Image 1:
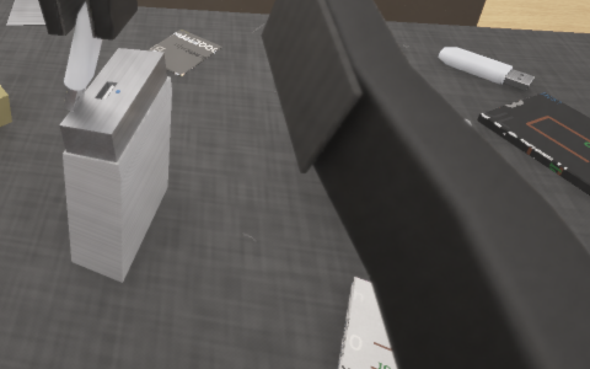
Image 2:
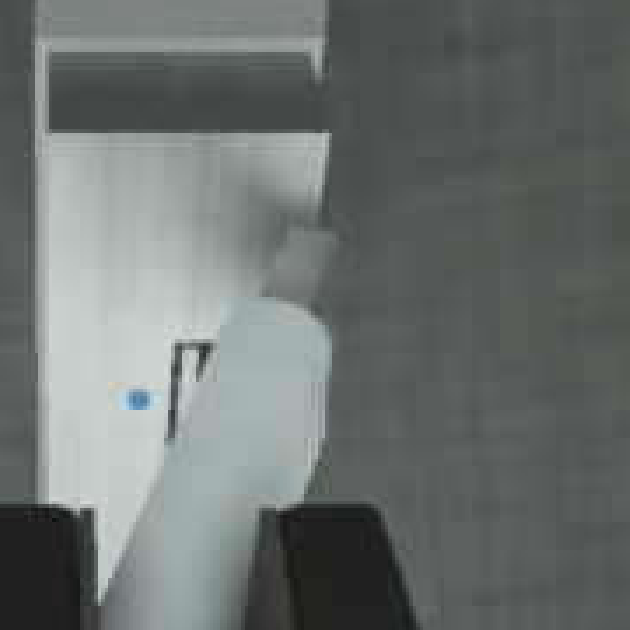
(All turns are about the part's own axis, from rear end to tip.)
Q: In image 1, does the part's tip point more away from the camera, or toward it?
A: Away
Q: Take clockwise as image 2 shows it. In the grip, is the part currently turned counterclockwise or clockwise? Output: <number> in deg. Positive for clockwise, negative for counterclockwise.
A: -5
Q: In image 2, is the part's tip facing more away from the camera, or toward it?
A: Away
